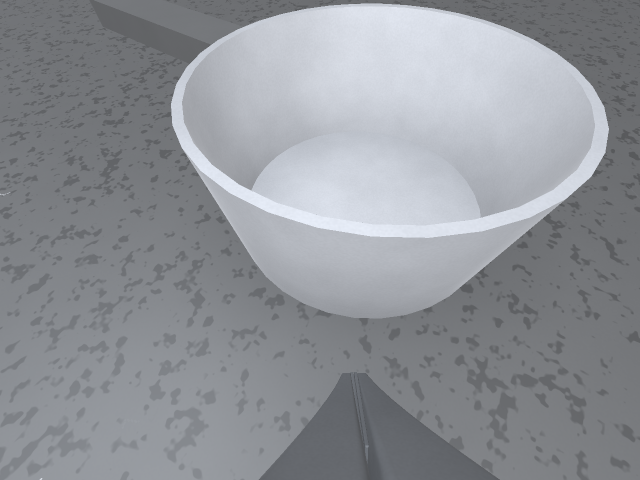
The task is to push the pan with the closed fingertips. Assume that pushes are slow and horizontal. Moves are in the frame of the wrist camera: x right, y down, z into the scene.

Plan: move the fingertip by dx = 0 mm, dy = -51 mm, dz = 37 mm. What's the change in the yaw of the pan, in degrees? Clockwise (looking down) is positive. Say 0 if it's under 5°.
0

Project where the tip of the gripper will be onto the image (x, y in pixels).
(345, 238)

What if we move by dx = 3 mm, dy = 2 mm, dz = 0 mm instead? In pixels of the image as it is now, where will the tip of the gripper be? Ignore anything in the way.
(361, 389)

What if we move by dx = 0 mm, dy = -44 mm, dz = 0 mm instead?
(353, 258)

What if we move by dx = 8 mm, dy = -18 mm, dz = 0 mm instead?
(376, 331)
